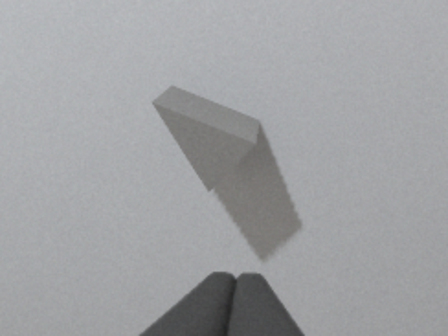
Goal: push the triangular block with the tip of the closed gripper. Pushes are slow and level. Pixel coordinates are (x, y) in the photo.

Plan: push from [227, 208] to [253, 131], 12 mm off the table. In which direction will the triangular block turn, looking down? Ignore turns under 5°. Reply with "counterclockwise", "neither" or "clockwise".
counterclockwise
